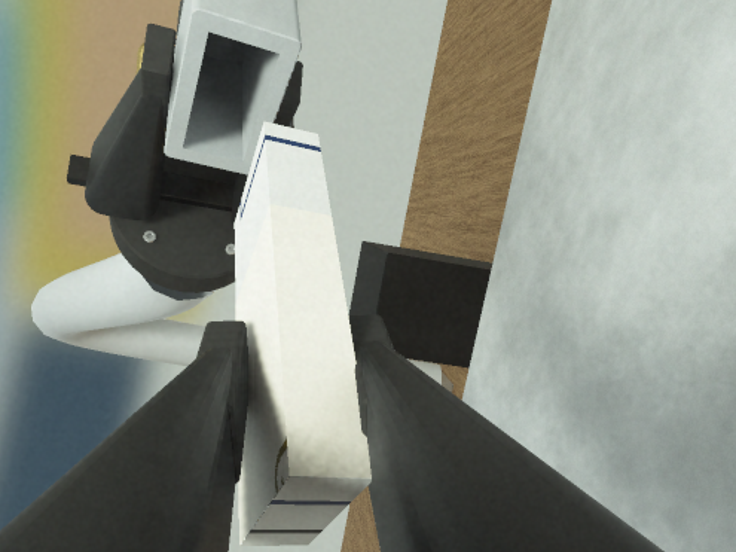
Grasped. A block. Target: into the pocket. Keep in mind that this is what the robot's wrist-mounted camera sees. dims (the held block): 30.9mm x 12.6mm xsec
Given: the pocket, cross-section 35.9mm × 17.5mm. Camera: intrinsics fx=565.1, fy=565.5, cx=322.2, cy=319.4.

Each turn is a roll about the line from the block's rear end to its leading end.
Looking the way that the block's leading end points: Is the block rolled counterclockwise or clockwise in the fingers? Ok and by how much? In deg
Clockwise, 18.2 degrees
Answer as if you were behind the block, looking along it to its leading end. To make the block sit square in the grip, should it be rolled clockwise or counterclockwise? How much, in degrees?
Counterclockwise, 18.2 degrees
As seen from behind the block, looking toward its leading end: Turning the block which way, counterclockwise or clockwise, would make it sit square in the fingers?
Counterclockwise
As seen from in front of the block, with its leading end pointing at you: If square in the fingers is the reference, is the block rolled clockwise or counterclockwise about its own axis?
Counterclockwise
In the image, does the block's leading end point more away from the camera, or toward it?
Away
